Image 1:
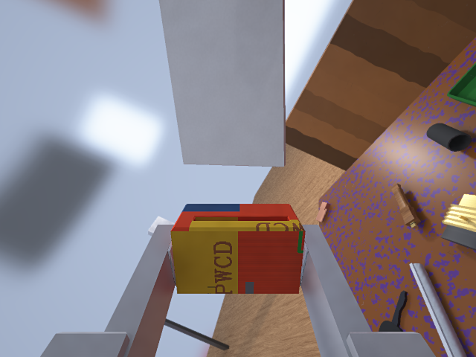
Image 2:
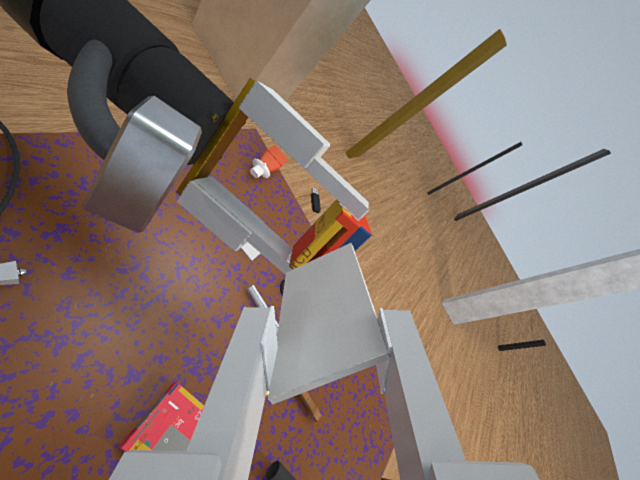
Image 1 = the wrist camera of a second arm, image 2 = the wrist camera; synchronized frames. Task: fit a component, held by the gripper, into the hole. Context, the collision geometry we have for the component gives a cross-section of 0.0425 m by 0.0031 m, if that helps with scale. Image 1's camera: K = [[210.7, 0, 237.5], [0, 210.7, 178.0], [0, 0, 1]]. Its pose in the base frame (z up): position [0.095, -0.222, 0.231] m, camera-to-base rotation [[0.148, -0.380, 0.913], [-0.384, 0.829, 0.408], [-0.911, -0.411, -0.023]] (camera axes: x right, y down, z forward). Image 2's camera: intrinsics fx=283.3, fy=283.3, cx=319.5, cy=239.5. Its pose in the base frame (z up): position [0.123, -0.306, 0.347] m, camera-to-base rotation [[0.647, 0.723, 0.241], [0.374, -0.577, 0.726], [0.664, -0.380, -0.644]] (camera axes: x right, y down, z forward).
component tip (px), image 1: (230, 164)
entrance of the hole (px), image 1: (241, 218)
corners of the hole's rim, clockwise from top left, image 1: (195, 216), (287, 216), (289, 220), (193, 220)
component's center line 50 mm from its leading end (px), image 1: (217, 14)
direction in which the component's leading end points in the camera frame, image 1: [0.07, 0.95, 0.29]
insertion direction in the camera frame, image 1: [0.00, 0.96, 0.29]
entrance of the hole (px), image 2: (323, 250)
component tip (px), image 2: (319, 260)
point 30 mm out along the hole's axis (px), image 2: (323, 274)
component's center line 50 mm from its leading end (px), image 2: (323, 313)
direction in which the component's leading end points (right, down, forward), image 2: [-0.04, -0.40, 0.92]
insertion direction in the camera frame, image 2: [0.01, -0.44, 0.90]
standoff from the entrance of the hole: 27.1 mm
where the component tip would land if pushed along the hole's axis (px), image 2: (319, 239)
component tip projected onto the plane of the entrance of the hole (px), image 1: (230, 226)
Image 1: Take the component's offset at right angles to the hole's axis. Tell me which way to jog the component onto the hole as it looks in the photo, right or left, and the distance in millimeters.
Right, 4.7 millimeters
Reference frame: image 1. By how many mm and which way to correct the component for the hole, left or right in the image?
4.7 mm right
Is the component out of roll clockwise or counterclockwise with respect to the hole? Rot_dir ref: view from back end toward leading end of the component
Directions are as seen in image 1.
clockwise
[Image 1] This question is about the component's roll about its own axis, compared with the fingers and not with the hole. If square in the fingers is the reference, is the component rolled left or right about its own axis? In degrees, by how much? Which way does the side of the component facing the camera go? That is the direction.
right, 27 degrees
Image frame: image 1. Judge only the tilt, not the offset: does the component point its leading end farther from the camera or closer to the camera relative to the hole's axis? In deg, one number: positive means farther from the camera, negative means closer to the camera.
0
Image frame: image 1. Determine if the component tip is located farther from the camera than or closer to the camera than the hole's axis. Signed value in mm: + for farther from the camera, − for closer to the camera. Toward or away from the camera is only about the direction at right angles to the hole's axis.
-7.1
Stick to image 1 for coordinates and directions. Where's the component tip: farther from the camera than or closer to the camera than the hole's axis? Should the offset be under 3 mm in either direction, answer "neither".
closer
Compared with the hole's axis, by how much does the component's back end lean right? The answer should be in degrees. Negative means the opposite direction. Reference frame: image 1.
-4
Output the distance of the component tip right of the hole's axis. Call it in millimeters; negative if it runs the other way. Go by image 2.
-2.5
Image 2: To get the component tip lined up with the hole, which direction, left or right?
right
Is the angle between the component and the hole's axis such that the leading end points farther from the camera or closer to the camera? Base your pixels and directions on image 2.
farther
